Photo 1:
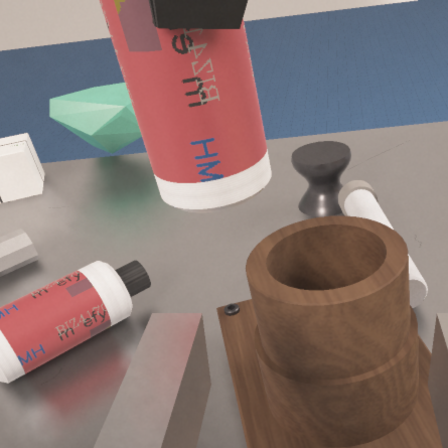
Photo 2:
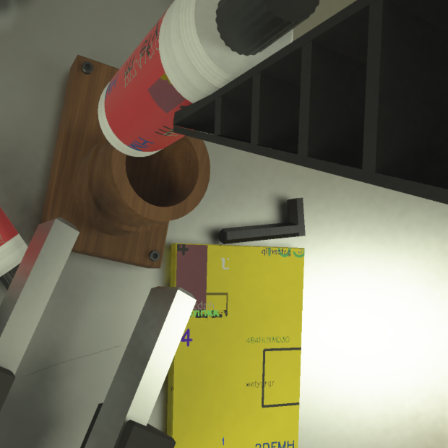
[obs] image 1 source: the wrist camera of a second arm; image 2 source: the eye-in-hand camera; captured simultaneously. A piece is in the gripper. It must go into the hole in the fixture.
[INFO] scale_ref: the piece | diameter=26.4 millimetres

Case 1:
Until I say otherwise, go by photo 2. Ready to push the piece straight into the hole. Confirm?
No. Shift the piece 22 mm right and 9 mm down in the image. Then guide it straight in.
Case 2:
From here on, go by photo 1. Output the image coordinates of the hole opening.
[325, 254]
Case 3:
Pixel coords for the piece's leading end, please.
[218, 189]
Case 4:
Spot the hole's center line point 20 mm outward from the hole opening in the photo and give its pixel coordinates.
[316, 184]
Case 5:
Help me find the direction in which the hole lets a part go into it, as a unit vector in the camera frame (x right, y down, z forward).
[0.11, 0.81, 0.58]
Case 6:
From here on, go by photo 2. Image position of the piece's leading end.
[134, 117]
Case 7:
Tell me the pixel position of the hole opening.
[163, 166]
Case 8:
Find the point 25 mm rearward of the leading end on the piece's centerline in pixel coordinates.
[171, 85]
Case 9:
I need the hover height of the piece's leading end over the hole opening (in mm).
22
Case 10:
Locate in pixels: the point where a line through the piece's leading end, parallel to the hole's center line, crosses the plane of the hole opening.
[110, 137]
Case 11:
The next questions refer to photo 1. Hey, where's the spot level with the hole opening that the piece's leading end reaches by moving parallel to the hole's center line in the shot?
[236, 266]
